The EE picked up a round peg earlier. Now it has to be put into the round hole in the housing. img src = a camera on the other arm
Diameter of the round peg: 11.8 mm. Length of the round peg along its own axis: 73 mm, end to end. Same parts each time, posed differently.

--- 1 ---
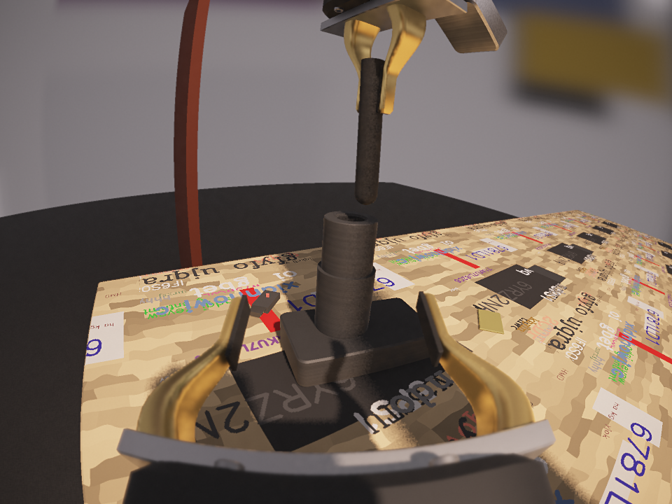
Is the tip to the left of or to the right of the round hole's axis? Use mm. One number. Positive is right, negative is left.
6.5
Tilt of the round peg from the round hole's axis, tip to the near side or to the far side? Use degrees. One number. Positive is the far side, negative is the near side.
0
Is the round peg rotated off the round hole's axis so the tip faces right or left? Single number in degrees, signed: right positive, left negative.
2

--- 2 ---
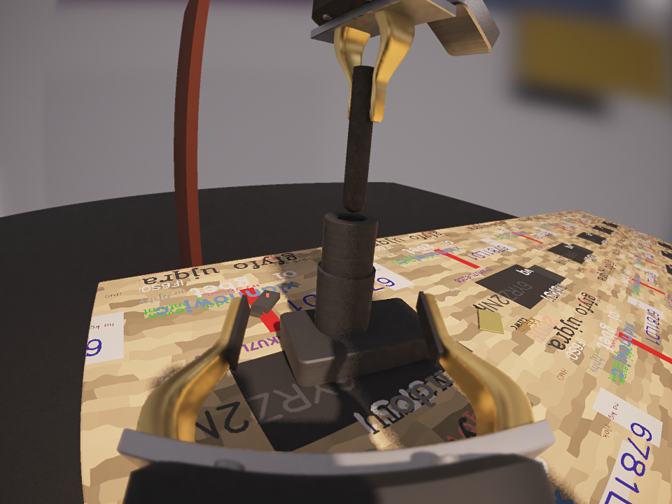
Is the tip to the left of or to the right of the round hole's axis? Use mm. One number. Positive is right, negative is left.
0.6
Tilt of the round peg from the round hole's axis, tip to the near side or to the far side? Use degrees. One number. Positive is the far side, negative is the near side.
0
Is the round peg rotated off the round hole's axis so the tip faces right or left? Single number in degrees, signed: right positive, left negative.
0
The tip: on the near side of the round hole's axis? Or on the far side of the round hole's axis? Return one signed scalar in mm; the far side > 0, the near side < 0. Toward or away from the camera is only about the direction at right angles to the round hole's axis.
-0.3

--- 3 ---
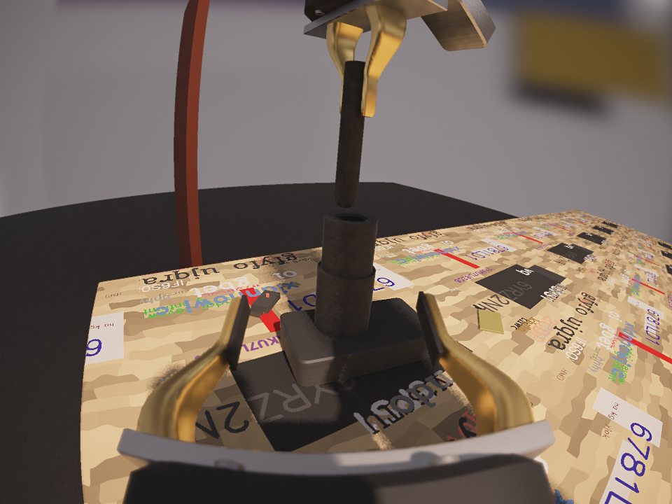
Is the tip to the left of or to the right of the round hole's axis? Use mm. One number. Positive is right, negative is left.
-3.7
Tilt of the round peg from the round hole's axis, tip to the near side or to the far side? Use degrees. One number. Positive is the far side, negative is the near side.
1
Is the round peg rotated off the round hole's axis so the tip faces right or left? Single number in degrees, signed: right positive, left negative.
0
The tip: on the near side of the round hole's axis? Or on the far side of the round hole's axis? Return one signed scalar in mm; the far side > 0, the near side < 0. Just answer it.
-0.2

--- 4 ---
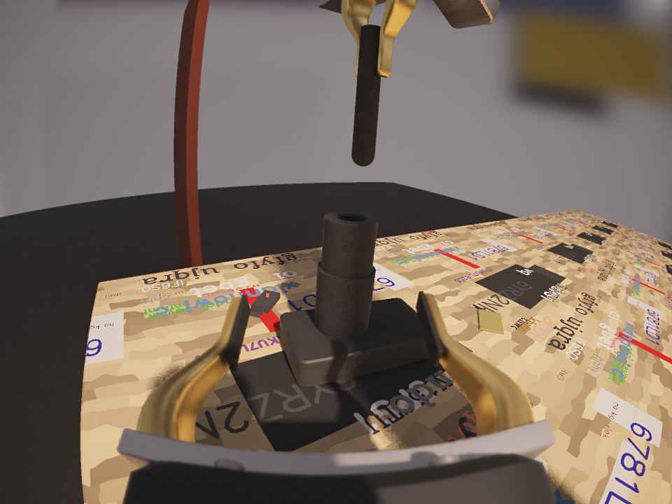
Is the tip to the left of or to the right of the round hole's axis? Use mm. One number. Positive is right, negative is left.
3.3
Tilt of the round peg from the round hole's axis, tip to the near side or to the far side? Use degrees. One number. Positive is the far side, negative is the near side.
-1
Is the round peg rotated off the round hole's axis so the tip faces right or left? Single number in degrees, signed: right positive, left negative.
0
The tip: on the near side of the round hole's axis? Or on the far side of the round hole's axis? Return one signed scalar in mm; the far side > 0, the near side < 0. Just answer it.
2.6

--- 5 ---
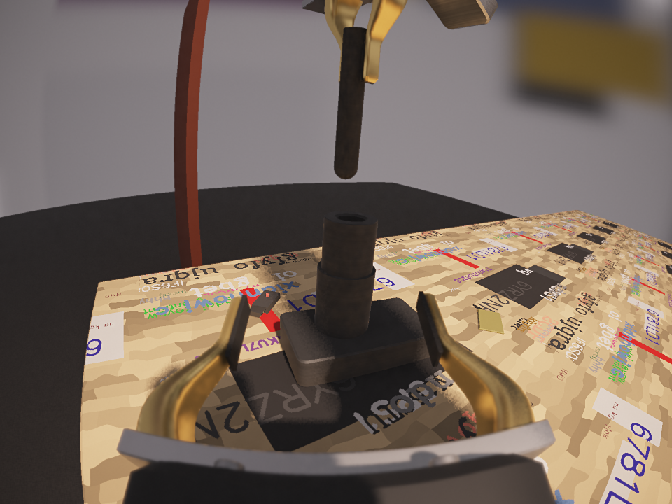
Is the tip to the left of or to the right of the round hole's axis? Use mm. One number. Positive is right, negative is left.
-4.8
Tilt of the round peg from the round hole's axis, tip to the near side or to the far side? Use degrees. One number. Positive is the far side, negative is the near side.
6
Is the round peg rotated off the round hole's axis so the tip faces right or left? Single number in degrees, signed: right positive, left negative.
0
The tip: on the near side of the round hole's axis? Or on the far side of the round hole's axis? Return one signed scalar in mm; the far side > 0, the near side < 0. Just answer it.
-2.9

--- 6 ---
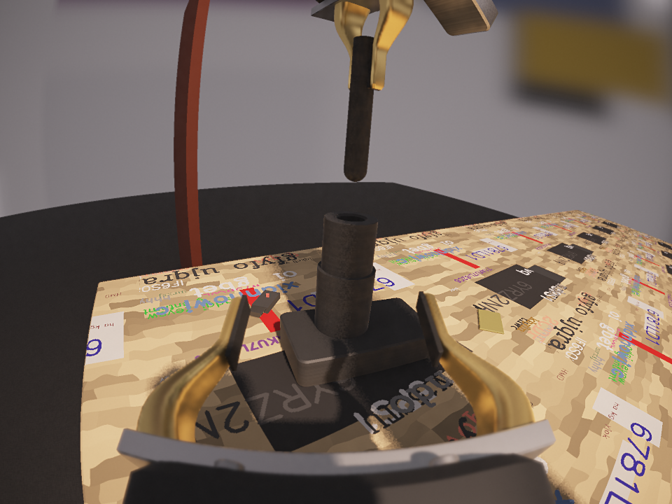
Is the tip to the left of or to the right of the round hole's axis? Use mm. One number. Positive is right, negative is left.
0.0
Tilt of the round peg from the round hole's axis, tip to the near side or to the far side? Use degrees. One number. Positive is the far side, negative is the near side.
0
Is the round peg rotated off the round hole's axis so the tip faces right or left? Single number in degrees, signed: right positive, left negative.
0
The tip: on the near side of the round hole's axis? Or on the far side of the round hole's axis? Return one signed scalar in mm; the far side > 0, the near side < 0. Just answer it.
0.0
